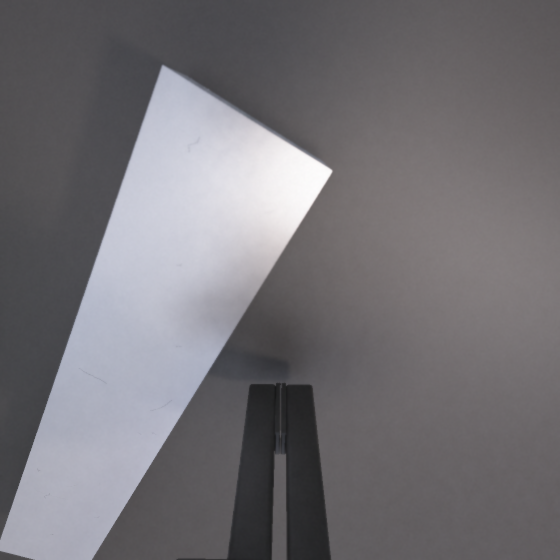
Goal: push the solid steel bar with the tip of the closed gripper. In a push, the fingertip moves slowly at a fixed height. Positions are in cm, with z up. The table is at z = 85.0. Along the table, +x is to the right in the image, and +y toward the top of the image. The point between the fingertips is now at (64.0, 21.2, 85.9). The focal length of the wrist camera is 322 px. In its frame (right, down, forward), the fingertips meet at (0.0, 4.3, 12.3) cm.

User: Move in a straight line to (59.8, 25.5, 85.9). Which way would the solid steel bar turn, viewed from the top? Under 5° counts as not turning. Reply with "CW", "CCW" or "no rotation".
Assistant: CCW
